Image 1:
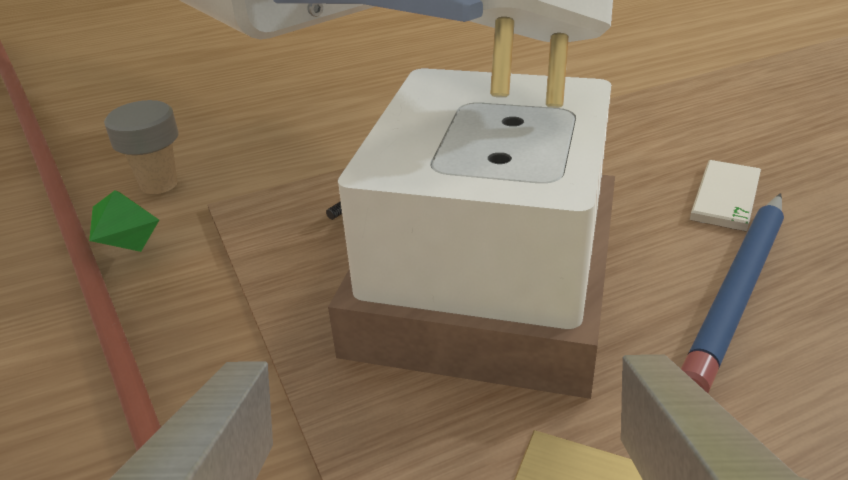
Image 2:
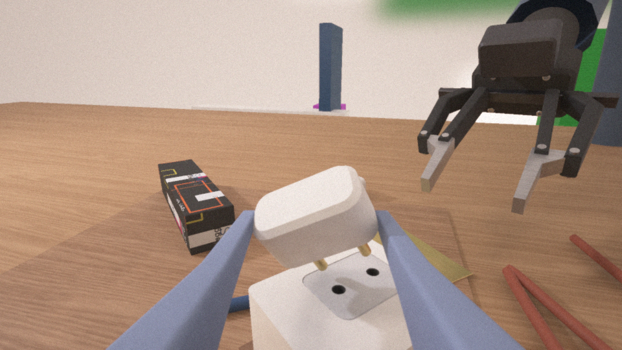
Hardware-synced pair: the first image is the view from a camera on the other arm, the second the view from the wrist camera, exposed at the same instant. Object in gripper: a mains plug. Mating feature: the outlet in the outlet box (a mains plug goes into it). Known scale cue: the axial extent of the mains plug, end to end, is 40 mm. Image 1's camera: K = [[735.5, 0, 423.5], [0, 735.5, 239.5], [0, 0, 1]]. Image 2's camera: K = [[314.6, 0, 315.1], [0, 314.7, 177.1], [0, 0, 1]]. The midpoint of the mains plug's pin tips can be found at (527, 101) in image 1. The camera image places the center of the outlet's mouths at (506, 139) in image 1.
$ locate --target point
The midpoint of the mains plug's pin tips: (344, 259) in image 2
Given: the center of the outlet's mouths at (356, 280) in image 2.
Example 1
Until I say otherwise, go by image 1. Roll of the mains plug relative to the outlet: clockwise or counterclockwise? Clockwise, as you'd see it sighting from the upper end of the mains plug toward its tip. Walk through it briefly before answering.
Across its tip, its midline runs from (521, 102) to (534, 101)
Matched to the outlet, that would run from (518, 101) to (536, 102)
So it's rolled about 36° clockwise
Answer: clockwise
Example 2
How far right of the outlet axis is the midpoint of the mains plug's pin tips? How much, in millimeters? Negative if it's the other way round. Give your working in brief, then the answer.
Tip at (527, 101), outlet at (506, 139)
Gap along the axis ≈ 8.7 mm
Pushed straight in, it lands at (526, 134)
Its miss has a component of 19.9 px right
Scale that way ≈ 4.17 px/mm
Offset = 19.9 / 4.17 = 4.8 mm
Answer: 4.8
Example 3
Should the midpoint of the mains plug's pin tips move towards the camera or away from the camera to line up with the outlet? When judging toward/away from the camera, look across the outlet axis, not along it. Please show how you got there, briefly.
Image 1: tip at (527, 101), outlet at (506, 139)
Image 2: tip at (344, 259), outlet at (356, 280)
Let g be the gap along the axis, d the offset away from image 1's camera, and s the offset to the right in image 1
s ≈ 4.8 mm
In image 1 it looks 8.7 mm out along the axis: 0.88 g + 0.47 d - 0.01 s = 8.7
In image 2 it looks 7.5 mm out along the axis: 0.79 g - 0.49 d + 0.37 s = 7.5
Solving: g = 8.7 mm, d = 2.3 mm
Answer: towards
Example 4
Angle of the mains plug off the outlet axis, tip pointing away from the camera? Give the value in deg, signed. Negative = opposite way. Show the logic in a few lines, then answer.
If it were straight, the mains plug would be seen about 65° from end-on
It's seen about 97° from end-on
Its upper end leans 97 - 65 = 32° away from the camera, so its tip points towards the camera
Answer: -32
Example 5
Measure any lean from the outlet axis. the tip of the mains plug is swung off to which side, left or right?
left
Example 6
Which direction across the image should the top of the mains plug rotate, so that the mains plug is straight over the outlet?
Left
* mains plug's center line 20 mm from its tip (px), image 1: (534, 15)
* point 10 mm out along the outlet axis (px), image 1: (507, 100)
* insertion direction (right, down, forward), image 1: [0.05, 0.81, 0.58]
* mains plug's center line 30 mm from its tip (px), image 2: (314, 215)
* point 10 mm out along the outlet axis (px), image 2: (357, 259)
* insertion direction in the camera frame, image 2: [0.00, 0.94, 0.34]
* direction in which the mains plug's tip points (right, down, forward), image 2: [0.41, 0.68, 0.61]
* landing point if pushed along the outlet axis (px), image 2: (344, 277)
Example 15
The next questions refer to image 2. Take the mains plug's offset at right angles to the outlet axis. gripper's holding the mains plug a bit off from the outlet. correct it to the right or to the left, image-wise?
to the right
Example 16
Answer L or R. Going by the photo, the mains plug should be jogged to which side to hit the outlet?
R
